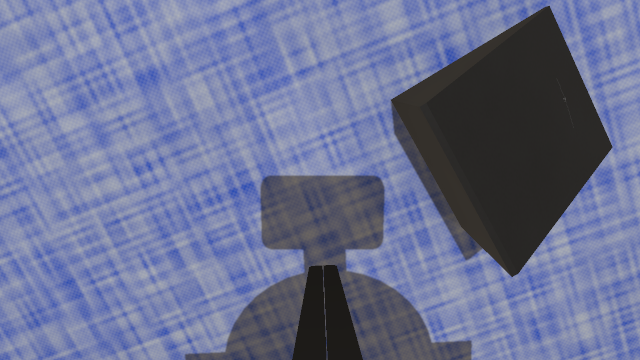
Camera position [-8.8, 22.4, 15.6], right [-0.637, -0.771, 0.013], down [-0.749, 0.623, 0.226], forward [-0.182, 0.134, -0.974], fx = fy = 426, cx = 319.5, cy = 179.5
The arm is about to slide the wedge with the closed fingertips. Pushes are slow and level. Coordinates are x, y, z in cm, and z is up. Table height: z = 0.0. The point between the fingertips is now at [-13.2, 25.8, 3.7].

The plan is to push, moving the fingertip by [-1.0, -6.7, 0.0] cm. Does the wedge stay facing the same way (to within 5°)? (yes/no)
yes

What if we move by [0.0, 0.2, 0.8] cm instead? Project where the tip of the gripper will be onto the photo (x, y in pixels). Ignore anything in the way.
[316, 288]

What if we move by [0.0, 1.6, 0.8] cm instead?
[280, 316]

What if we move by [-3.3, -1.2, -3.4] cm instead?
[398, 274]

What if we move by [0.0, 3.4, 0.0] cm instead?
[239, 335]
